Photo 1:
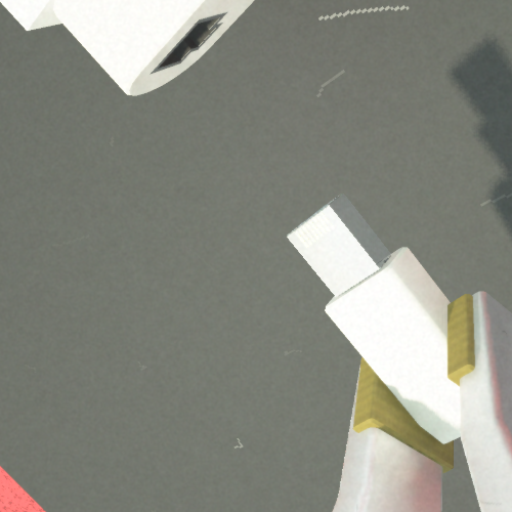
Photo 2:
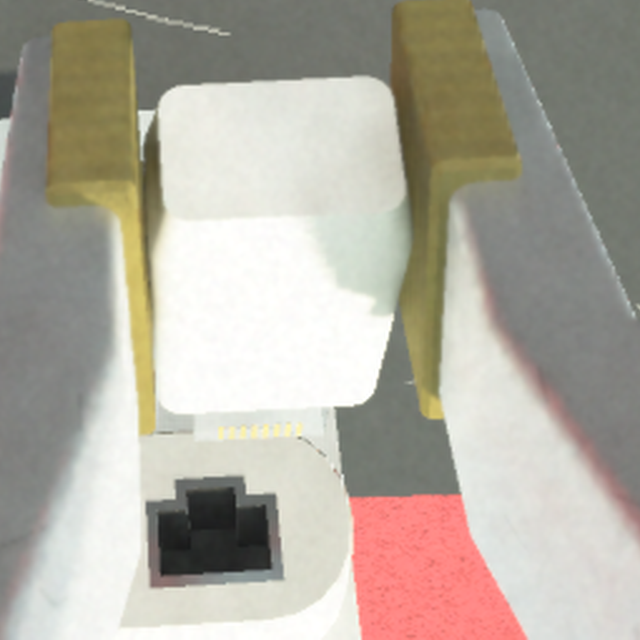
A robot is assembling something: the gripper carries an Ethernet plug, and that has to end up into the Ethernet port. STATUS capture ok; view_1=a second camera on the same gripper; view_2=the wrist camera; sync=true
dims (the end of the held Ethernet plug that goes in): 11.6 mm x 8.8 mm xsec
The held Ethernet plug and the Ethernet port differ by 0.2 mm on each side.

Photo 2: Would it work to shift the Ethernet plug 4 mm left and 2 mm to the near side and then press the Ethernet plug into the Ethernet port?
Not yet. Swing the Ethernet plug's tail end 2° to the far side, pivoting on its tip. Then make that move, and slide it straight in.

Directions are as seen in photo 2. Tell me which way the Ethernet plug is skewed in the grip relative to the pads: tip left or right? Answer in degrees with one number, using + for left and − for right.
1
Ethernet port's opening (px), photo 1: [188, 42]
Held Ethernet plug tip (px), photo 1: [314, 214]
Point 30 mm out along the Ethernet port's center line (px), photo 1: [306, 180]
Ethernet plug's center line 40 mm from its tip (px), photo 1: [442, 374]
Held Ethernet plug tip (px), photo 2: [256, 403]
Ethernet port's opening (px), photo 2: [213, 540]
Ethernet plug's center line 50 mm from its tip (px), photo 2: [279, 156]
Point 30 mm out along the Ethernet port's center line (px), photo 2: [208, 444]
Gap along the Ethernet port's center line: 36 mm
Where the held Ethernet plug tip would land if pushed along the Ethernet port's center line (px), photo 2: [255, 522]
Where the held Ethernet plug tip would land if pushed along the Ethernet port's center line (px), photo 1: [178, 57]
